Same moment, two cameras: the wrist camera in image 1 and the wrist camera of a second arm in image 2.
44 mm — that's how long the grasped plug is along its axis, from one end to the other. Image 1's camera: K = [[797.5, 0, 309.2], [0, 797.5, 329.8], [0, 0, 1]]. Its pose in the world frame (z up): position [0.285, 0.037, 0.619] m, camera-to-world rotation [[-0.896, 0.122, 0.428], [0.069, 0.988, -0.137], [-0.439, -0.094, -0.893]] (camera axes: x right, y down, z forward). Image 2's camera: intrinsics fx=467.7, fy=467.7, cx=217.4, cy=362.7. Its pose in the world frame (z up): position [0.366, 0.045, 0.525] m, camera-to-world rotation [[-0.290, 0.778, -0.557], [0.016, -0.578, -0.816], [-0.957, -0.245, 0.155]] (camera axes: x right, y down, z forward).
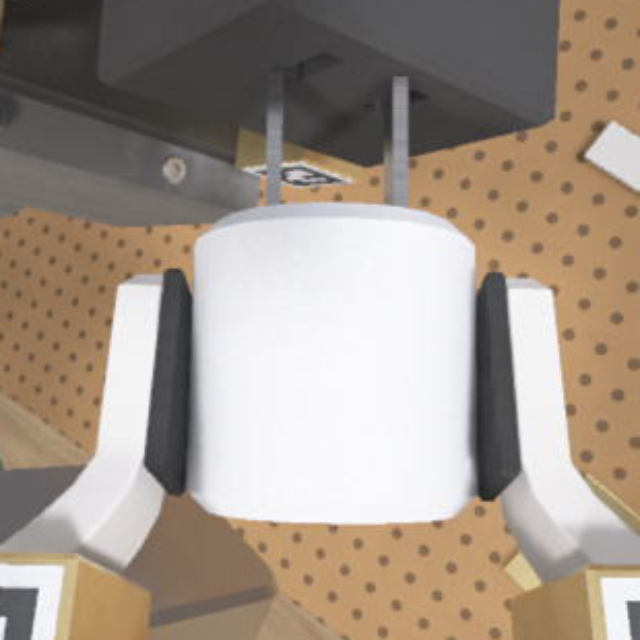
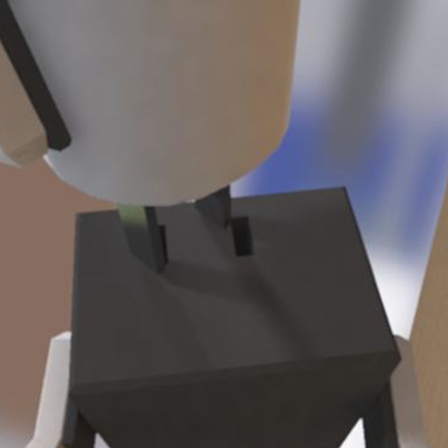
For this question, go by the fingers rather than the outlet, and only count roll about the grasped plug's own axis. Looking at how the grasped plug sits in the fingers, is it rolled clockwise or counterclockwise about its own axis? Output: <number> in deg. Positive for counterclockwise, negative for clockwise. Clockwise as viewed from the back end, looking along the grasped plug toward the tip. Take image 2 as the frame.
-5
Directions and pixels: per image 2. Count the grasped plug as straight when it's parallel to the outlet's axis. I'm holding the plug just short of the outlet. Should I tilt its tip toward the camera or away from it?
Away from the camera.
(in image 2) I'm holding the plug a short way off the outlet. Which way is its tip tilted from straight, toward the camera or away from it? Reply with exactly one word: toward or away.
toward
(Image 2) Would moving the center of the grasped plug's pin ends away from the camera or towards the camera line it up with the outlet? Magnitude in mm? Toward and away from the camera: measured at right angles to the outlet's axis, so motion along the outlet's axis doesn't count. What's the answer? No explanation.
0 mm
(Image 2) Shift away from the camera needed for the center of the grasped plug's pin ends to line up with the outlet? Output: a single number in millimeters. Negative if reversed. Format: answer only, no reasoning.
0
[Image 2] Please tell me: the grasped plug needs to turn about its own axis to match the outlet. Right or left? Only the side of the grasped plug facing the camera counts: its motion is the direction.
Left
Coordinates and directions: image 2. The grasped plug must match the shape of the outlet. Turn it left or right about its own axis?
Left
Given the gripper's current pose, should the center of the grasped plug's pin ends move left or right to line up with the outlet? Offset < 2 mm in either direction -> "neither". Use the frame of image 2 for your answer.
Right
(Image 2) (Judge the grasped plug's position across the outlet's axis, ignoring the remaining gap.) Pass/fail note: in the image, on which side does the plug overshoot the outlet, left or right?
Left
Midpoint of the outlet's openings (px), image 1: (354, 85)
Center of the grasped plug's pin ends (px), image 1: (335, 83)
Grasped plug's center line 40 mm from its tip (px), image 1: (331, 469)
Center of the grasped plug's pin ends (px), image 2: (181, 239)
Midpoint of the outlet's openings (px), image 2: (199, 240)
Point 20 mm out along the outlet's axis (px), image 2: (188, 115)
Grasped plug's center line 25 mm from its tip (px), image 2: (157, 56)
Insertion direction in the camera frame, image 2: [0.03, 0.46, 0.89]
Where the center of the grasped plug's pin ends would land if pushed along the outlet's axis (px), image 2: (182, 242)
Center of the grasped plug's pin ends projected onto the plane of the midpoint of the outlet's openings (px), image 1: (336, 78)
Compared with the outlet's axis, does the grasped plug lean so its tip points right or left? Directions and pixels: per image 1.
Left
